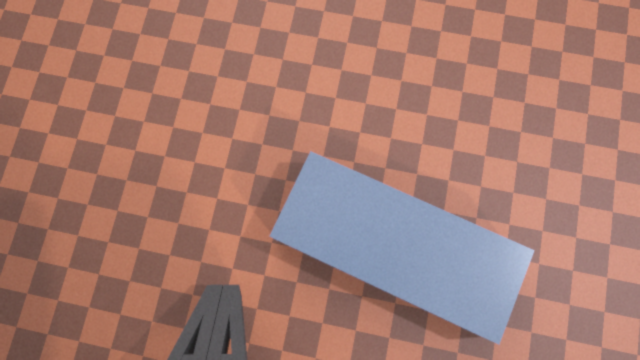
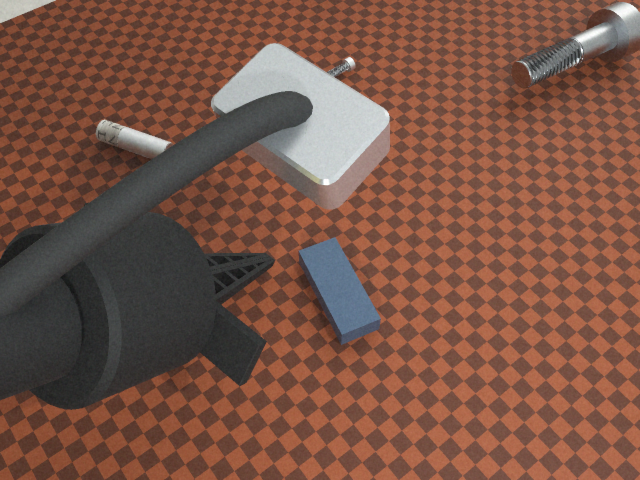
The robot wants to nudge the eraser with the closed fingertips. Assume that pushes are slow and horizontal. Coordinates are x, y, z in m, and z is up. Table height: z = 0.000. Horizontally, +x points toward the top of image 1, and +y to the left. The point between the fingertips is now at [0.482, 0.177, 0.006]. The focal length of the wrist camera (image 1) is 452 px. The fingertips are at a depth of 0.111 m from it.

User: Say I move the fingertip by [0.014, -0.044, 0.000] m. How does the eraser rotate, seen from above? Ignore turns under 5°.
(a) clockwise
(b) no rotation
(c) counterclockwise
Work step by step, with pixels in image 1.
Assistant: The push goes from [224, 290] to [402, 231].
In image 1, it goes mostly right.
The center of mass is at [396, 244].
The push's line passes above the center of mass.
Pushing right, above the center of mass, turns it clockwise.
Answer: a

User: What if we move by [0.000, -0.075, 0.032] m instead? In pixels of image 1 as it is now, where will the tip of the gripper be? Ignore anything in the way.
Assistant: [614, 298]
